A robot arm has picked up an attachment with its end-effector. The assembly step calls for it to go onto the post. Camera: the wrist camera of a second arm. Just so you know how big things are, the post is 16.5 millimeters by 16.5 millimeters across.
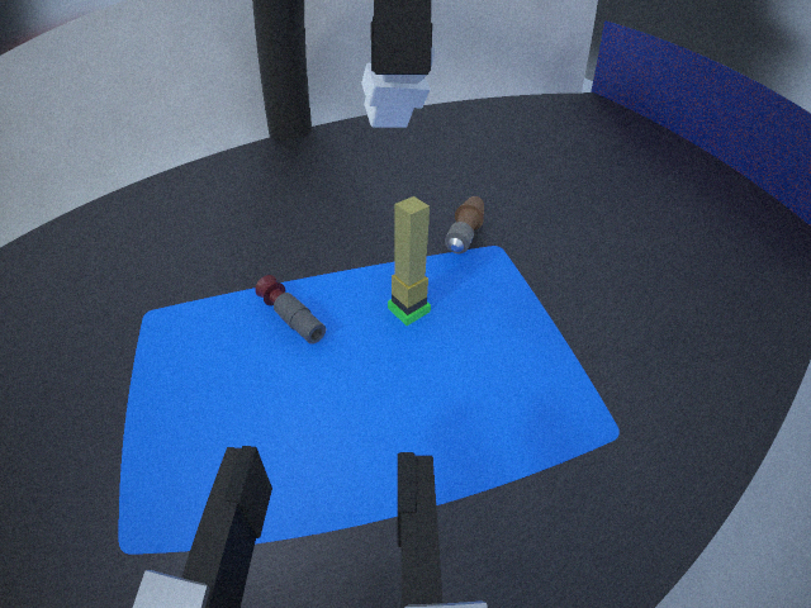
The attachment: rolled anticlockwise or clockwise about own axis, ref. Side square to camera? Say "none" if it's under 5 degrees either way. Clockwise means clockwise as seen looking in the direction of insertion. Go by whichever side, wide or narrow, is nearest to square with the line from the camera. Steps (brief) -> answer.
Across its leading end, its midline runs from (367, 114) to (402, 115)
Square to the camera, that would run from (367, 109) to (403, 120)
So it's rolled about 24° anticlockwise
Answer: Anticlockwise
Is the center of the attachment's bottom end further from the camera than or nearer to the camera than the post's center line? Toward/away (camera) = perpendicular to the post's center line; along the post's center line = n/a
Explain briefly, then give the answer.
Leading end at (385, 114), post at (412, 205)
Gap along the axis ≈ 68.9 mm
Pushed straight on, it lands at (386, 217)
Its miss has a component of 12.6 px nearer to the camera
Scale that way ≈ 0.82 px/mm
Offset = 12.6 / 0.82 = 15.4 mm
Answer: Nearer
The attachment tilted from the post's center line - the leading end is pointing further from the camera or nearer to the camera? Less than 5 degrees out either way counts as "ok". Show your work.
If it were straight, the attachment would be seen about 71° from end-on
It's seen about 51° from end-on
Its rear end leans 71 - 51 = 20° nearer to the camera, so its leading end points further from the camera
Answer: Further
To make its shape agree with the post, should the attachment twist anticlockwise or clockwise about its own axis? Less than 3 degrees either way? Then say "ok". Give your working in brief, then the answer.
Across its leading end, its midline runs from (367, 114) to (402, 115)
Matched to the post, that would run from (369, 119) to (400, 111)
So it's rolled about 21° clockwise
Answer: Anticlockwise
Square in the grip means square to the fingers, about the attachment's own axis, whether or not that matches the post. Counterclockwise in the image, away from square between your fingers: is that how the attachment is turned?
Yes
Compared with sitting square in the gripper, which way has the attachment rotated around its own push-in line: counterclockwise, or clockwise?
It has rotated counterclockwise, by 18 degrees.
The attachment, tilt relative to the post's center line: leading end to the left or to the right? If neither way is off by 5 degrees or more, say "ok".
Left
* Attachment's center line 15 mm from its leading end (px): (392, 94)
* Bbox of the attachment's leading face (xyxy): [363, 102, 407, 127]
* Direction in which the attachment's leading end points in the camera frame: [-0.26, 0.36, 0.90]
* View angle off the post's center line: 58 degrees
